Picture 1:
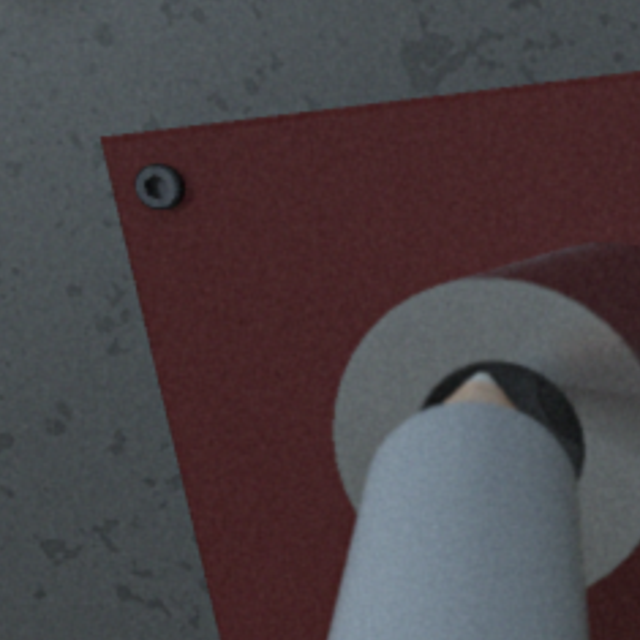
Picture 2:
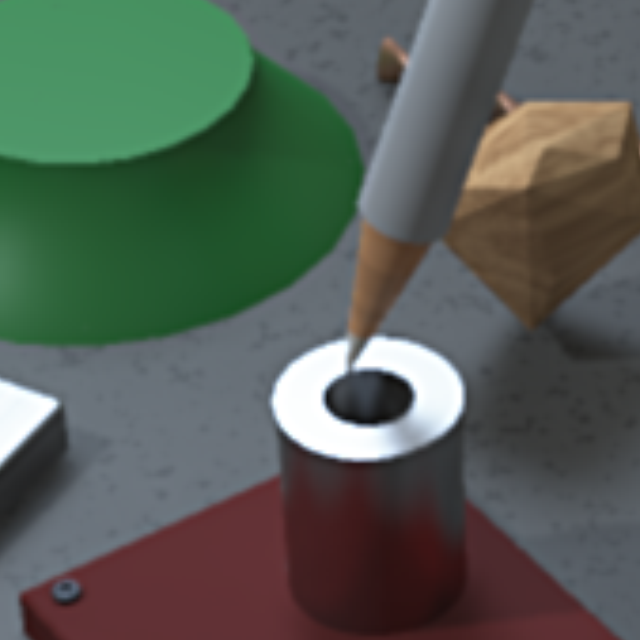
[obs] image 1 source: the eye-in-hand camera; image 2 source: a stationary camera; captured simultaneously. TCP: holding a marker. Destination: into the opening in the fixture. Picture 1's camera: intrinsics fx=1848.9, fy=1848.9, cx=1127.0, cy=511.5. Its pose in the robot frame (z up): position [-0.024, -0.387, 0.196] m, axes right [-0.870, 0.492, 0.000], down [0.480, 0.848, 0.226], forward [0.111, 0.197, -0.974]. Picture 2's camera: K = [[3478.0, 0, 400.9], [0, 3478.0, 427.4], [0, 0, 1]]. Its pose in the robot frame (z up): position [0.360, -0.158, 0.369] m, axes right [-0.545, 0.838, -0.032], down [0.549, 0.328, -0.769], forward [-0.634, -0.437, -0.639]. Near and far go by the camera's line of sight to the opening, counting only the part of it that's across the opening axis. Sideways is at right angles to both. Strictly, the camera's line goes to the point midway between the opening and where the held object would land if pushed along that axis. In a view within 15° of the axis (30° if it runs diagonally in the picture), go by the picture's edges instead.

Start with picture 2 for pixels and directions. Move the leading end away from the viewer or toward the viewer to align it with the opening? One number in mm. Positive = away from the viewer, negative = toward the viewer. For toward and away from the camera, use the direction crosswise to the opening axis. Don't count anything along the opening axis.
-5
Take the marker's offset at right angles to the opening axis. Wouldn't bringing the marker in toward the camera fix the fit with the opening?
Yes
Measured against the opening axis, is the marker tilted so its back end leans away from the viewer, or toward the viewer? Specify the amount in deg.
Away, 1°
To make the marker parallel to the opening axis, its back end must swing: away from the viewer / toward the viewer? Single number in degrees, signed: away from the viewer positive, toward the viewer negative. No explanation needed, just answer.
-1
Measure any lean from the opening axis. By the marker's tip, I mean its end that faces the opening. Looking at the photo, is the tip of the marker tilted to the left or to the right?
To the left.
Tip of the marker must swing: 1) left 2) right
2
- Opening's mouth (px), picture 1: (500, 444)
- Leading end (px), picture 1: (482, 380)
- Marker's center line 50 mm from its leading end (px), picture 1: (464, 618)
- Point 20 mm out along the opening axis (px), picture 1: (409, 497)
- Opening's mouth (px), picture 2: (368, 397)
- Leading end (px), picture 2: (348, 368)
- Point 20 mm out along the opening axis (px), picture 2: (363, 289)
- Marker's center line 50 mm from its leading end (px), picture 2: (447, 95)
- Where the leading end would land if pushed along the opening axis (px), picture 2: (348, 377)
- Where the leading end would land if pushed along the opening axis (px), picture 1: (489, 377)
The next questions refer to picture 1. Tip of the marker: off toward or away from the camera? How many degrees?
Away, 12°
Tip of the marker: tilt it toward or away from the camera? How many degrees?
Toward, 12°
